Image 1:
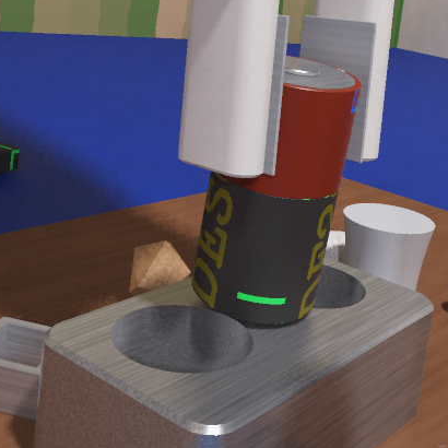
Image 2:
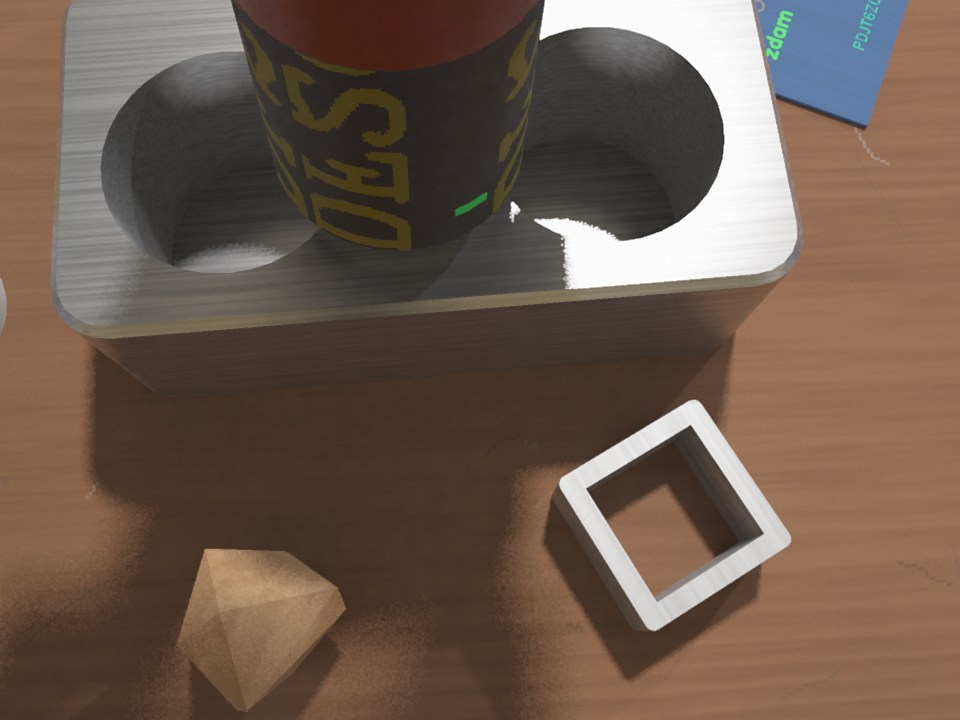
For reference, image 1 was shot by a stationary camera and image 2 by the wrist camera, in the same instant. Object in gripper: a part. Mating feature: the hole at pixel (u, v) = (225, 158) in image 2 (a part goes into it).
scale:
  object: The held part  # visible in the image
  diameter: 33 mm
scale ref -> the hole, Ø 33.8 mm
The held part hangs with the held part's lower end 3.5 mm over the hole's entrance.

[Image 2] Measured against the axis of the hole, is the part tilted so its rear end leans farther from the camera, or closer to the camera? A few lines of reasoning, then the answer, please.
Leading end at (398, 143)
20 mm back along its center line: (392, 36)
If it were straight, that would be at (386, 53)
The difference has a component of 14.9 px farther from the camera
At about 7.72 px/mm, that's 14.9 / 7.72 = 1.9 mm
Its rear end leans asin(1.9 / 20) = 5° that way, so its leading end points closer to the camera
Answer: Farther
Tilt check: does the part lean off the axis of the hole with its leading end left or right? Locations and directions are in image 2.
Left
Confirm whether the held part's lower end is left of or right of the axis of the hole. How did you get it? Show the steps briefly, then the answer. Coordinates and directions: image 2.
Leading end at (398, 143), hole at (225, 158)
Gap along the axis ≈ 3.5 mm
Pushed straight in, it lands at (400, 156)
Its miss has a component of 167.0 px right
Scale that way ≈ 7.36 px/mm
Offset = 167.0 / 7.36 = 22.7 mm
Answer: Right
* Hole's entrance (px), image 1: (307, 282)
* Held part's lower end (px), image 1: (252, 290)
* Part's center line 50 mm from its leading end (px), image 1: (288, 112)
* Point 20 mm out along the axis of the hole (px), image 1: (316, 216)
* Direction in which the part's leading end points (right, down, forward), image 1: [-0.18, 0.96, 0.22]
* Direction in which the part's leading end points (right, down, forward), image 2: [-0.05, 0.39, 0.92]
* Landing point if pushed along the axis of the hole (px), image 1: (251, 302)
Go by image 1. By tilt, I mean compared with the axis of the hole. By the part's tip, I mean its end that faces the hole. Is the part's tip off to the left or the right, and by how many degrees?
The left, 4°
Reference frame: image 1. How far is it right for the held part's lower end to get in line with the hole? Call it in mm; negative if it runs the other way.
+14.6
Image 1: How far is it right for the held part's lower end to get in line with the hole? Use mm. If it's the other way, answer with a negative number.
+14.6
